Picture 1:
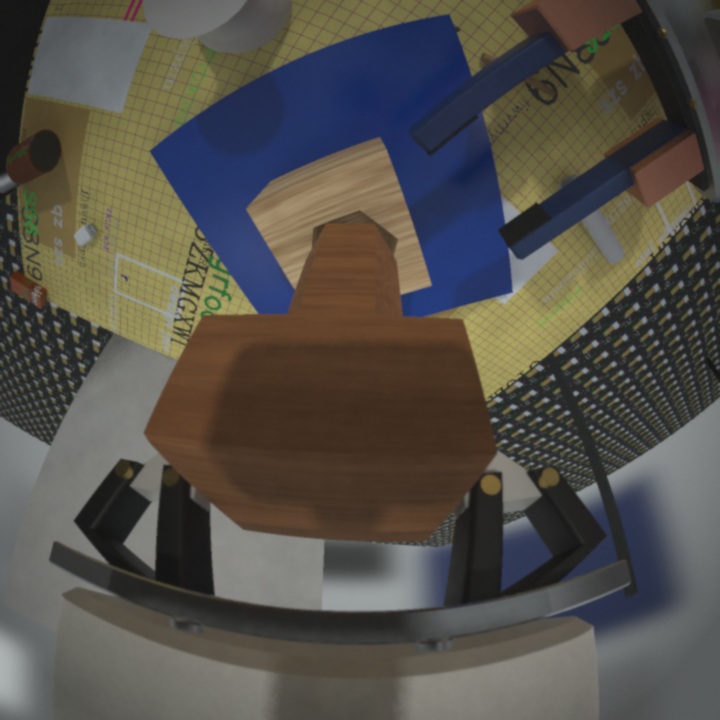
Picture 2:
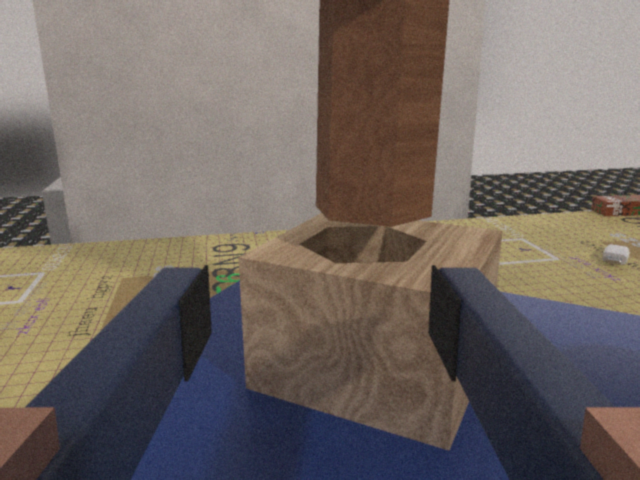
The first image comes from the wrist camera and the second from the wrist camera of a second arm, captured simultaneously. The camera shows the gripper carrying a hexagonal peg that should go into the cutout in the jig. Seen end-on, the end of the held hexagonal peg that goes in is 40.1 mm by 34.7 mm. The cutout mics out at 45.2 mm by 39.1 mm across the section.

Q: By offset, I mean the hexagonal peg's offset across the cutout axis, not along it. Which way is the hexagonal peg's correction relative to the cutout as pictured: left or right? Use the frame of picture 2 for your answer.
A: Left
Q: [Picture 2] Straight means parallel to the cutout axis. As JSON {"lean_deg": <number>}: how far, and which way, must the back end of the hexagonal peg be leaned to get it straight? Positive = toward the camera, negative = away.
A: {"lean_deg": 2}
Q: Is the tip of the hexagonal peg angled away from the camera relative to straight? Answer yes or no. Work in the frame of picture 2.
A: no
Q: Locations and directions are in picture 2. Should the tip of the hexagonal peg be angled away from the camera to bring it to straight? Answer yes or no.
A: yes
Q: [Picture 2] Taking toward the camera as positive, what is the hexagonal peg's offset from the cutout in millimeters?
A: 1.9 mm
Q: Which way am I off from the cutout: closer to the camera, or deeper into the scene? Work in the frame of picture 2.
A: Closer to the camera.
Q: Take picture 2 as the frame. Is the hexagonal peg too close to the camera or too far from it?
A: Too close
